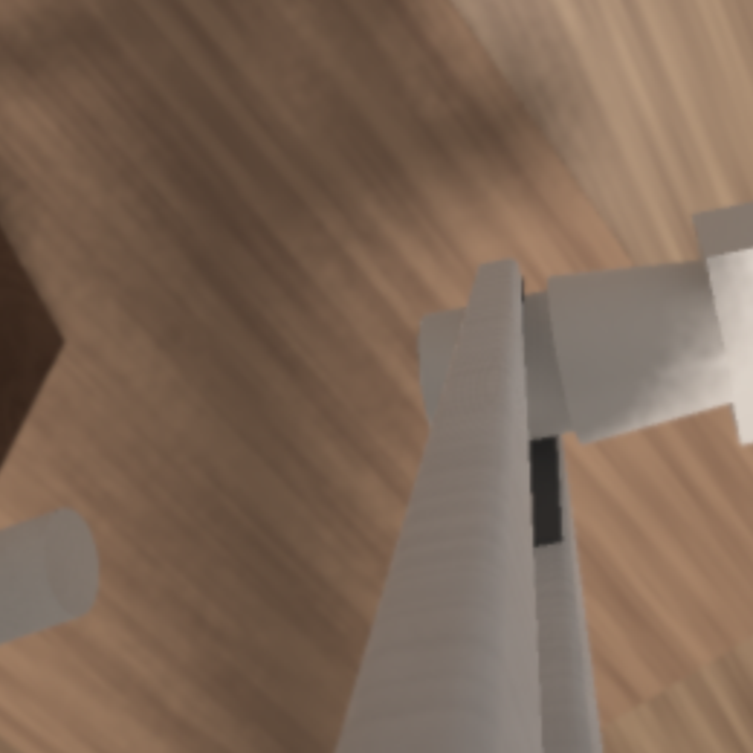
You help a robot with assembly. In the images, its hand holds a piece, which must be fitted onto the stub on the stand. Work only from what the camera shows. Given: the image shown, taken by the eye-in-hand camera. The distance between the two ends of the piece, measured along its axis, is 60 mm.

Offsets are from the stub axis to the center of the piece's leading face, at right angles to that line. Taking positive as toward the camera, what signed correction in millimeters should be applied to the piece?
+3 mm

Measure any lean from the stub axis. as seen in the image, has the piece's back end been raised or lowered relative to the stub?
it's been lowered.

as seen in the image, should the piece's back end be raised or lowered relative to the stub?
it should be raised.

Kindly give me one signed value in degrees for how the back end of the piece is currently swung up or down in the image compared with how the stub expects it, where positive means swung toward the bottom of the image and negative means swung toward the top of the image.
+7.8°

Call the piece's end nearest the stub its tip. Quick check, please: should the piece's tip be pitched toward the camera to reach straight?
Yes

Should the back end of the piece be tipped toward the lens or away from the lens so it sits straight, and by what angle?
Away from the lens, 5.1°

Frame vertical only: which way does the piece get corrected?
Toward the bottom

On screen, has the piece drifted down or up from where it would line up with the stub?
Up

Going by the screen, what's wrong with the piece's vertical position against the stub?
It's high
